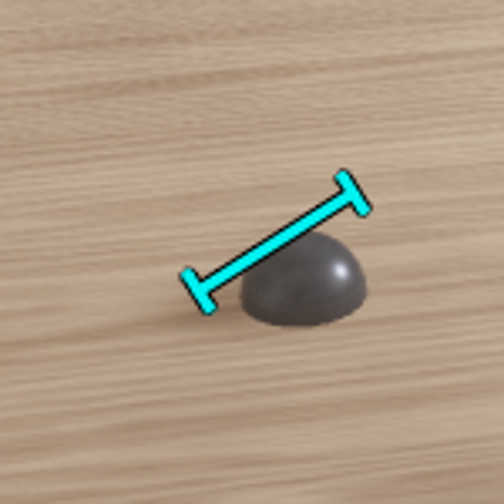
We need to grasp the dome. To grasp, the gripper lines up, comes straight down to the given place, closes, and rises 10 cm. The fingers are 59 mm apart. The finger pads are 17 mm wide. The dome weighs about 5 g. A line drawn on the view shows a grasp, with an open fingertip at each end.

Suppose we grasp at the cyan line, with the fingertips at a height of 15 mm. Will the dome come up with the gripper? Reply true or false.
false
